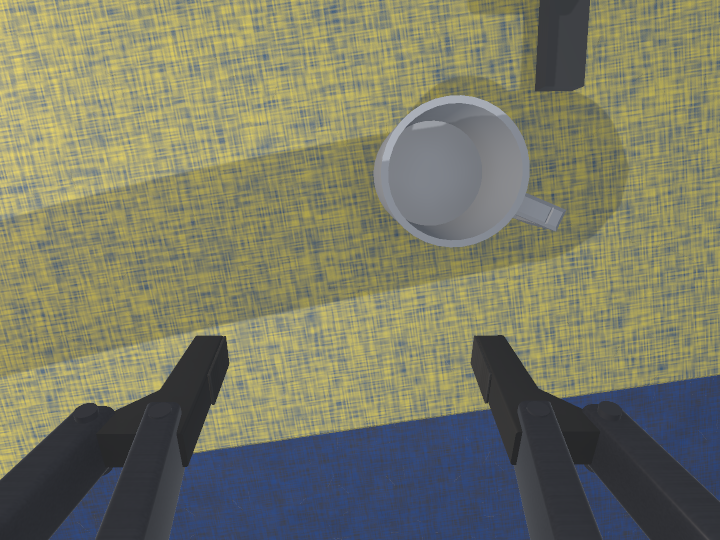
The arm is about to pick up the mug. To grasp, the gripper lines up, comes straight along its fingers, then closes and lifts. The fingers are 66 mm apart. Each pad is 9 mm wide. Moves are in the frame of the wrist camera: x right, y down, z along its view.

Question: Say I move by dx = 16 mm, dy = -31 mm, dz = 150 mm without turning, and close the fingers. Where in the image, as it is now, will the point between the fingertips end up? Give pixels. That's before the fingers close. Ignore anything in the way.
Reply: (384, 253)

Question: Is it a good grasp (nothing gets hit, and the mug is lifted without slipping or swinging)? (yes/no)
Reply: no

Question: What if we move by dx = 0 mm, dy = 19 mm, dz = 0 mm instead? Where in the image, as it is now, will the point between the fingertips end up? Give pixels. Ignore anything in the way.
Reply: (350, 419)

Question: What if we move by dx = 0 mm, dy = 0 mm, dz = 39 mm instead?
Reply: (352, 332)

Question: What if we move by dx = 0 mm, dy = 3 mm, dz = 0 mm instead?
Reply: (350, 360)

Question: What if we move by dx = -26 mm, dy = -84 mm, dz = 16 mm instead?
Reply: (266, 65)
